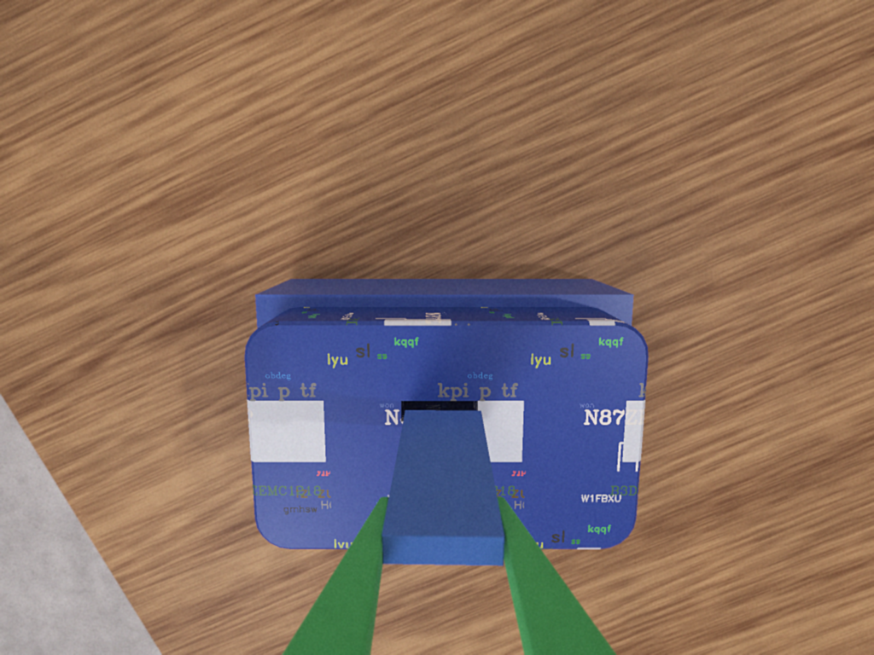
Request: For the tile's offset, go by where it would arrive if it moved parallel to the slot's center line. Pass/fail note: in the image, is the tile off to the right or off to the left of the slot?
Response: Off to the right

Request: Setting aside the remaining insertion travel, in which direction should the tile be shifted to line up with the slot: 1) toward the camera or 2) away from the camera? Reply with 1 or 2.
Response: 1

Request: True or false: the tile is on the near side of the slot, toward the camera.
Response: False

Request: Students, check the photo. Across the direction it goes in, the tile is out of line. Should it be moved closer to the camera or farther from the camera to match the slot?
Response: Closer
